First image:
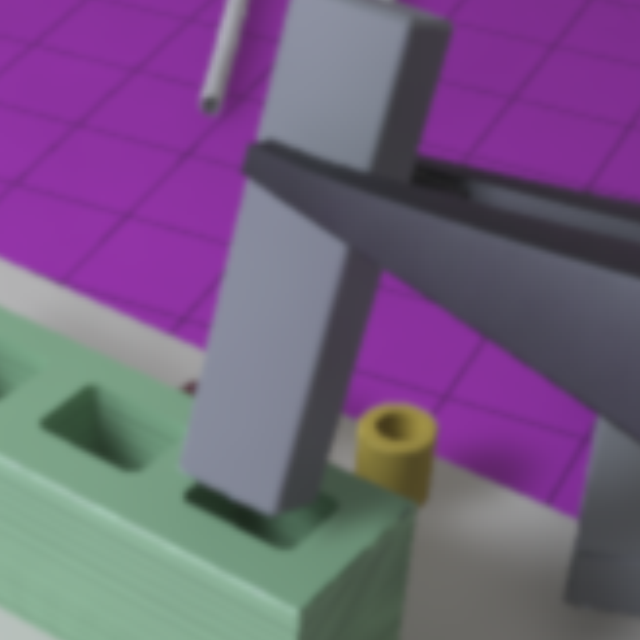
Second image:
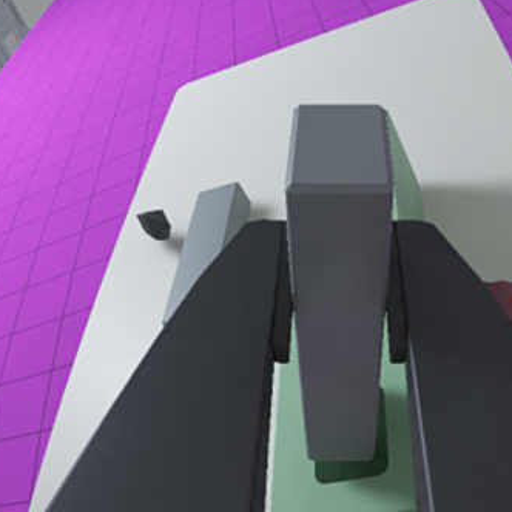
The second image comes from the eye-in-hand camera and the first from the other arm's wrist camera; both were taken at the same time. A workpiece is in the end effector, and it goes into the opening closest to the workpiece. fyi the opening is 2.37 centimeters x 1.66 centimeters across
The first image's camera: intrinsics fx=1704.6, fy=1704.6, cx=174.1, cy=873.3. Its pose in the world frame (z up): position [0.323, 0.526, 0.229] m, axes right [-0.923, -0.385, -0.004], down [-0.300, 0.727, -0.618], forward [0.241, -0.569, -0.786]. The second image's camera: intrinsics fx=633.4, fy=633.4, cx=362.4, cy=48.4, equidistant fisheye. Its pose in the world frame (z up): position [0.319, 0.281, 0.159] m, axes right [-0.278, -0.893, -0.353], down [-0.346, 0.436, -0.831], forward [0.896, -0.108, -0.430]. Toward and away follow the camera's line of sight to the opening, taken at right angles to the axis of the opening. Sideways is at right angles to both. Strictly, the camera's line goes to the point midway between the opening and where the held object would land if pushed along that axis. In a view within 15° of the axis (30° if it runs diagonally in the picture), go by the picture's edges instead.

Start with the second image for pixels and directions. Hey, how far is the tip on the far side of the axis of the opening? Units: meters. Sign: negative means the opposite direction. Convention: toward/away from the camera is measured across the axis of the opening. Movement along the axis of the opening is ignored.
0.0026
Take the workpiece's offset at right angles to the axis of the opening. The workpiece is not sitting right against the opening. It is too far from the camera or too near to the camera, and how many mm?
Too far from the camera, by 2.6 mm.
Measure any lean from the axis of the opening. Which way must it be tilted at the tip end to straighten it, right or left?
right
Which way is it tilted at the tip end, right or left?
left
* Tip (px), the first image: [246, 488]
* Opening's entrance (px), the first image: [260, 500]
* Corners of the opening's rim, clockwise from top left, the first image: [176, 498], [234, 449], [345, 503], [288, 554]
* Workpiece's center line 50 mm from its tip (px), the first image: [326, 187]
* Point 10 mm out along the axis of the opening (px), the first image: [262, 453]
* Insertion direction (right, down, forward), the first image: [0.00, 0.62, 0.79]
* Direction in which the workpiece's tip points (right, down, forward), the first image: [-0.22, 0.81, 0.55]
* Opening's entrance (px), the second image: [350, 433]
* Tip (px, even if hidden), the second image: [340, 421]
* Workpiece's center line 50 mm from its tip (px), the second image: [339, 272]
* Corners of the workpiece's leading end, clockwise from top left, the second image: [313, 386], [366, 386], [369, 458], [311, 458]
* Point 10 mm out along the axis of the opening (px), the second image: [332, 413]
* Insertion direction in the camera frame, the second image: [0.35, 0.83, 0.43]
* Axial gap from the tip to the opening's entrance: 0.0025 m
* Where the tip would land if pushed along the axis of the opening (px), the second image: [344, 426]
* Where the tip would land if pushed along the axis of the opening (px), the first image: [245, 499]
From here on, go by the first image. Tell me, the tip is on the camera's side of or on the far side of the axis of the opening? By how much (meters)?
Far side, 0.0001 m
